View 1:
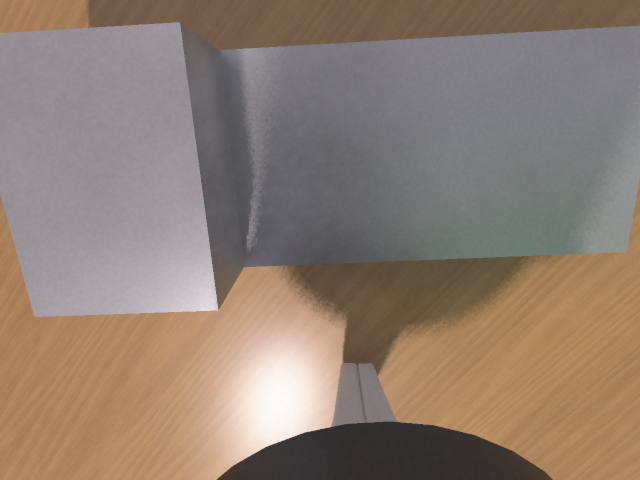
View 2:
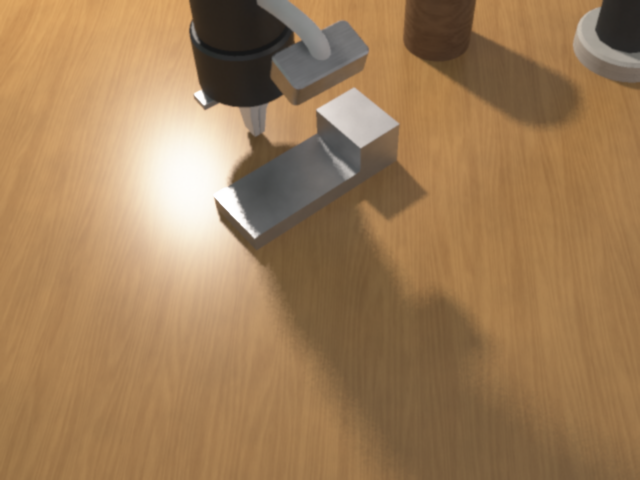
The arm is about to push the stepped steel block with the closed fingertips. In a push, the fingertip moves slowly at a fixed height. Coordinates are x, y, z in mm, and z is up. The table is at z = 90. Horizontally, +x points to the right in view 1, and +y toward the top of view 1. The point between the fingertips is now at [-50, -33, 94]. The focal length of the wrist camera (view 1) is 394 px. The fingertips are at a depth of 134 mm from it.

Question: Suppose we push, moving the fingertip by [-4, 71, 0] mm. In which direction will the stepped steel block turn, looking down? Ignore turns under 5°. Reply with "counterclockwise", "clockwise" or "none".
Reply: counterclockwise

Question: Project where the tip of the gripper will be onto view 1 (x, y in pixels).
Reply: [350, 174]

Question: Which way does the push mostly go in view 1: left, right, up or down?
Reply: up

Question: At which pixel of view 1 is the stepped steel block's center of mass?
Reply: [291, 163]
